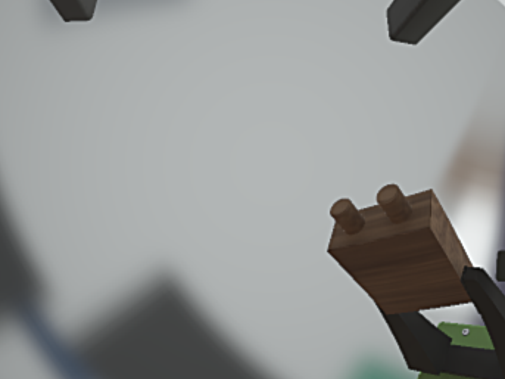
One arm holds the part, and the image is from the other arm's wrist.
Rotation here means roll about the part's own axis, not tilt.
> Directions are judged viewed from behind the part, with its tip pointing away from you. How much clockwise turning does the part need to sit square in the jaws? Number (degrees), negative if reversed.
-14.3
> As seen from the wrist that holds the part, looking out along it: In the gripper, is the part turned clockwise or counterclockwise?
Clockwise
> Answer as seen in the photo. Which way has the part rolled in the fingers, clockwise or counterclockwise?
Counterclockwise
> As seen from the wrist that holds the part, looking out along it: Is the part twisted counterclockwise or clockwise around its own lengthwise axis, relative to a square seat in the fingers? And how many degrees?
Clockwise, 14.3°
